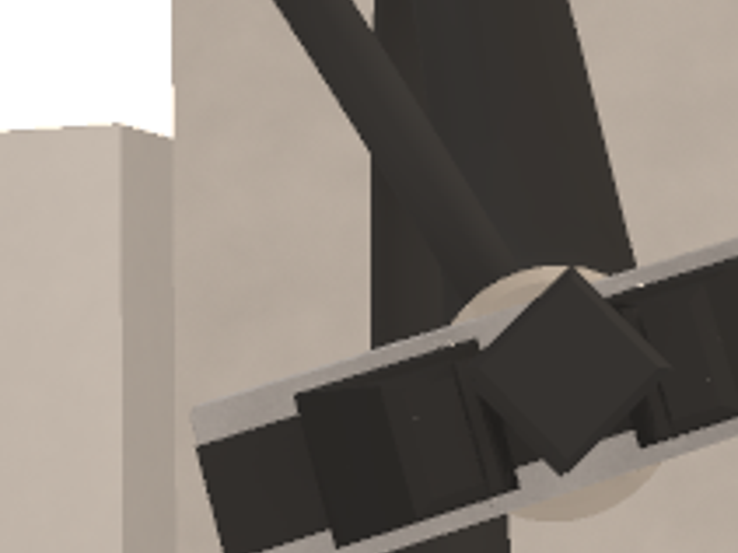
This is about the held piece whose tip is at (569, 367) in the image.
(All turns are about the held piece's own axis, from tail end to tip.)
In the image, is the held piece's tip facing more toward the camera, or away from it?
toward
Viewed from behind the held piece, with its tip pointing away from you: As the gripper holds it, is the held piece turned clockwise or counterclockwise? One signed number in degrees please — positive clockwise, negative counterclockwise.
27
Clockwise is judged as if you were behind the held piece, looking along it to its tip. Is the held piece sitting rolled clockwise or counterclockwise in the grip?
clockwise
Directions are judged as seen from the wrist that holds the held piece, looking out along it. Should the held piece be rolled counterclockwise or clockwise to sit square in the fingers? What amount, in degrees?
27° counterclockwise
